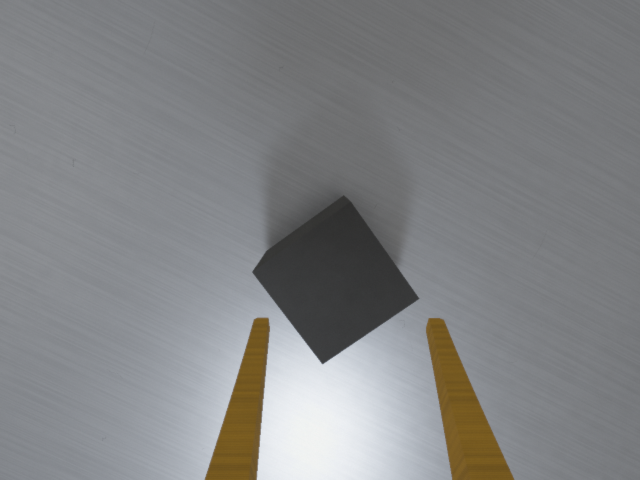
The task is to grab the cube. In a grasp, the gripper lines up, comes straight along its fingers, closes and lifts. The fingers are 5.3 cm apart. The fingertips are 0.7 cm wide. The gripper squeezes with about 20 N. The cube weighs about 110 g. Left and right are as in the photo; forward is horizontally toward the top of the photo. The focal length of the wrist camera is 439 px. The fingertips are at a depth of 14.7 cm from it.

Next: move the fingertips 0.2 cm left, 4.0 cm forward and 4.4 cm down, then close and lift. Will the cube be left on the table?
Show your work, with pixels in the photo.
Open fingertips: (274, 196) and (400, 197)
Their height above the table: 4.2 cm
Way in: clear.
The fingers overlap it by 1.2 cm from their tips.
They meet a corner or a slope.
That's too steep for friction to hold.
Answer: Yes.
